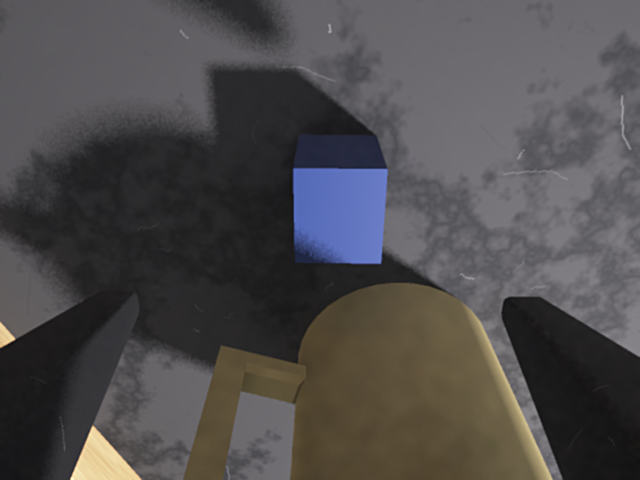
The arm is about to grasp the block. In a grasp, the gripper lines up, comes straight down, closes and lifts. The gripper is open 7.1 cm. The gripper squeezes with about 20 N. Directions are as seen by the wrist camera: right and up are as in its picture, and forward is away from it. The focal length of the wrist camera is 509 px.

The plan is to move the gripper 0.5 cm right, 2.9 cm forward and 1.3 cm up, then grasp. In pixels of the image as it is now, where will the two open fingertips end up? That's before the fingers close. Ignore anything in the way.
(197, 234) and (480, 238)

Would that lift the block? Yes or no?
No

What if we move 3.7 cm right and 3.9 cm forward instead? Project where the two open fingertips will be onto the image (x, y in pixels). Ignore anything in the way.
(326, 283) and (587, 287)

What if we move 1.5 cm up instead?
(138, 224) and (502, 229)

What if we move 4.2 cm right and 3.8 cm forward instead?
(343, 284) and (606, 287)

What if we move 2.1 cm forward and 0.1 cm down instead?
(170, 296) and (470, 300)

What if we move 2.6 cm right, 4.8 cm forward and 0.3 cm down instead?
(286, 291) and (531, 295)

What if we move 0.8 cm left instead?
(95, 301) and (459, 306)
